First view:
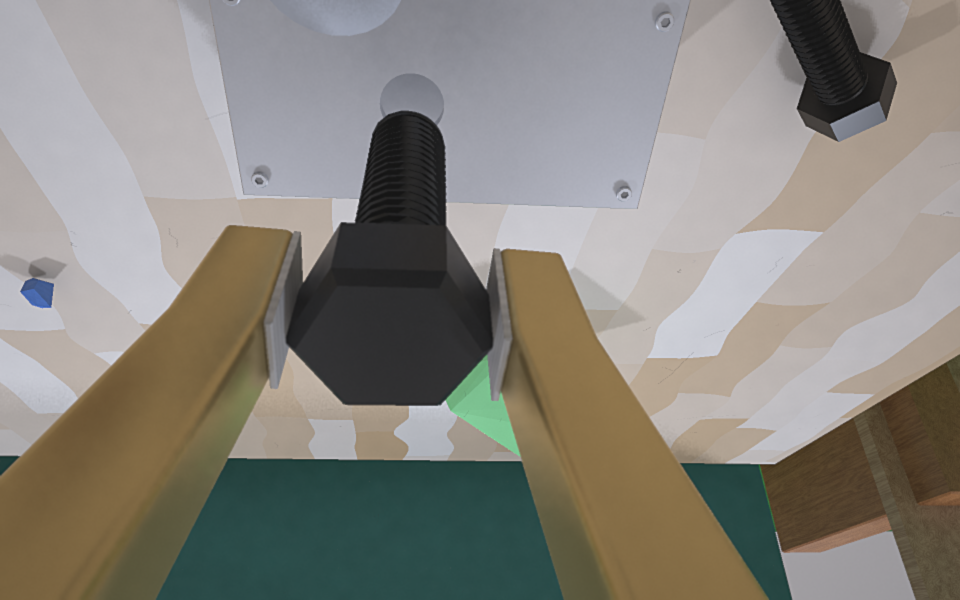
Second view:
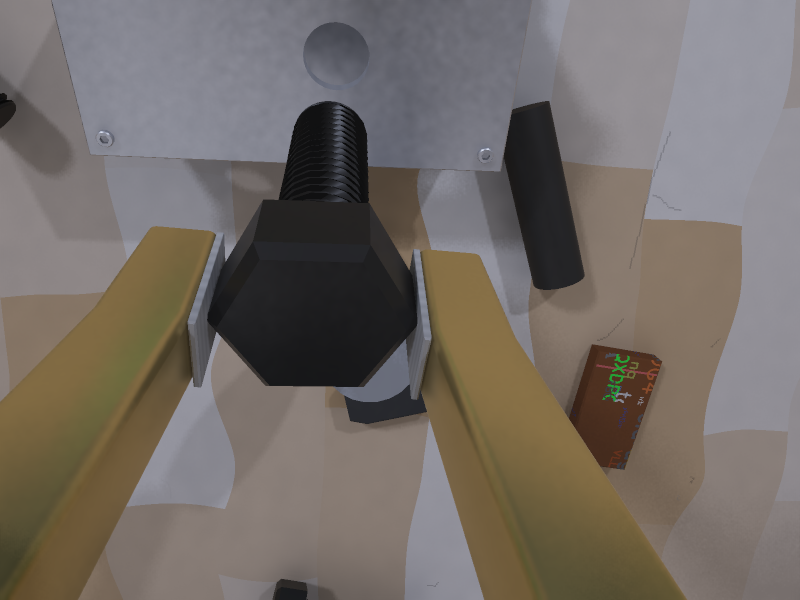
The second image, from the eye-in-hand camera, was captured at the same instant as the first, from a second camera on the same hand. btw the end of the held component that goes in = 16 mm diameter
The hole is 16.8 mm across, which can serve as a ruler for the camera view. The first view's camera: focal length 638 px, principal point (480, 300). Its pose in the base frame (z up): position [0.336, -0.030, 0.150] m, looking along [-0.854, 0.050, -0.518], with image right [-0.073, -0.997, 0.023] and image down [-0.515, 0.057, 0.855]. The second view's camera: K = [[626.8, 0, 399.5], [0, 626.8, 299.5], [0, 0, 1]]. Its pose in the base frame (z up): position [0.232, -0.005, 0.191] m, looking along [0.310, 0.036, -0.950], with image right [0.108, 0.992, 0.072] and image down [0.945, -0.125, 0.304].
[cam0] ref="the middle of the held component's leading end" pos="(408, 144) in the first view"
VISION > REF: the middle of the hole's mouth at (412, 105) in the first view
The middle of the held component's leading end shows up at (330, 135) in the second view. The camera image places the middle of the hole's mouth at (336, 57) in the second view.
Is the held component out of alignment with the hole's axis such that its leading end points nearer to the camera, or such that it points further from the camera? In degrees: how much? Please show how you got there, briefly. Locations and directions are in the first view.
If it were straight, the held component would be seen about 25° from end-on
It's seen about 25° from end-on
Its back end leans 25 - 25 = 0°
Answer: 0 degrees
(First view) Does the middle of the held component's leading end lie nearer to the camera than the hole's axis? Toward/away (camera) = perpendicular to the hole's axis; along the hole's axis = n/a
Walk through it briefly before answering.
The first view: leading end at (408, 144), hole at (412, 105)
The second view: leading end at (330, 135), hole at (336, 57)
Let g be the gap along the axis, d the offset away from the first view's camera, and s the offset to the right in the first view
s ≈ -0.1 mm
In the first view it looks 8.0 mm out along the axis: 0.37 g + 0.93 d = 8.0
In the second view it looks 15.7 mm out along the axis: 0.3 g - 0.96 d = 15.7
Solving: g = 35.1 mm, d = -5.4 mm
Answer: yes
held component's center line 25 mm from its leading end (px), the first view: (402, 204)
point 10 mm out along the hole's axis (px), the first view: (410, 120)
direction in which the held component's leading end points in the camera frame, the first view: [-0.05, -0.63, 0.78]
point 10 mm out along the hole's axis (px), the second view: (335, 70)
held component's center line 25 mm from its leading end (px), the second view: (325, 191)
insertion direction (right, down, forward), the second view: [-0.05, -0.62, 0.78]
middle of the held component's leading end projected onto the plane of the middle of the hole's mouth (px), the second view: (335, 78)
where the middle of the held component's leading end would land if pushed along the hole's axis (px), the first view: (413, 85)
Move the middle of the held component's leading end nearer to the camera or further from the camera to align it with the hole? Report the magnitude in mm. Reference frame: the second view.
5.4 mm nearer
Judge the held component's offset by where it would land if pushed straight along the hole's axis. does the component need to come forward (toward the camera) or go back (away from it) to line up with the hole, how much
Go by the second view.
forward, 5.4 mm
